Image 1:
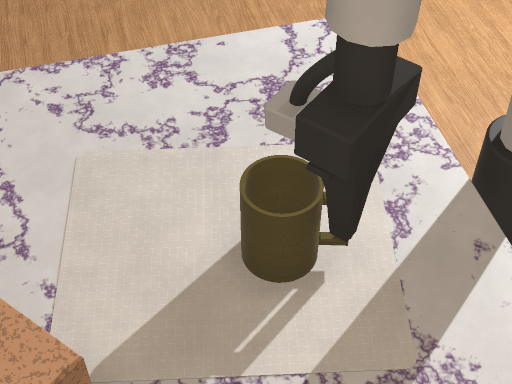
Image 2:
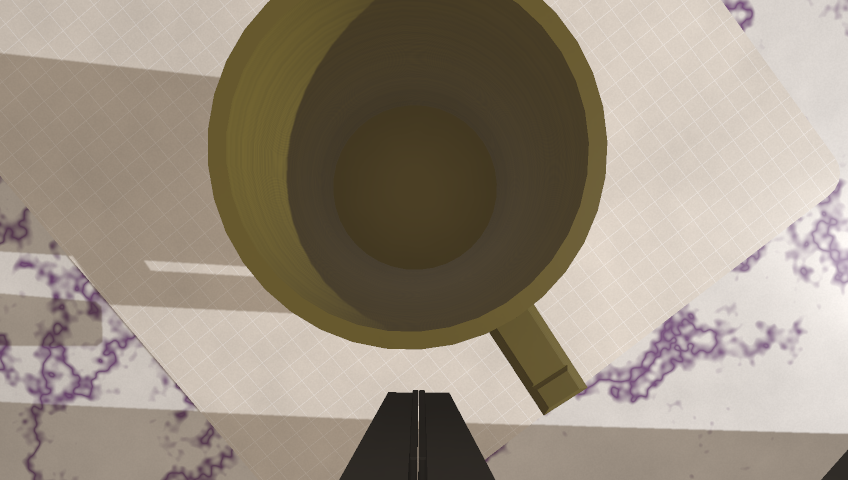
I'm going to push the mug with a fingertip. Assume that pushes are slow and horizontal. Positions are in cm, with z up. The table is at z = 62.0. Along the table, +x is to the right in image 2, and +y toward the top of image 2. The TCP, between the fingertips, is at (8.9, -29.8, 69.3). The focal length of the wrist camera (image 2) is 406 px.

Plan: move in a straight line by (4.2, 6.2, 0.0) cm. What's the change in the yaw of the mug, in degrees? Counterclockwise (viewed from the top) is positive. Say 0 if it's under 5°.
44

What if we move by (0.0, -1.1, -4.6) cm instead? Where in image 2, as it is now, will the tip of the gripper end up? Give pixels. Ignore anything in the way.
(419, 390)

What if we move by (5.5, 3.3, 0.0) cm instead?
(635, 295)

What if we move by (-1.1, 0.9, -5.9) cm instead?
(392, 327)

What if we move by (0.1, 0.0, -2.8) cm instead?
(421, 379)

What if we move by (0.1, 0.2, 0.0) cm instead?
(421, 415)

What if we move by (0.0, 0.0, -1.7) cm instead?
(418, 394)
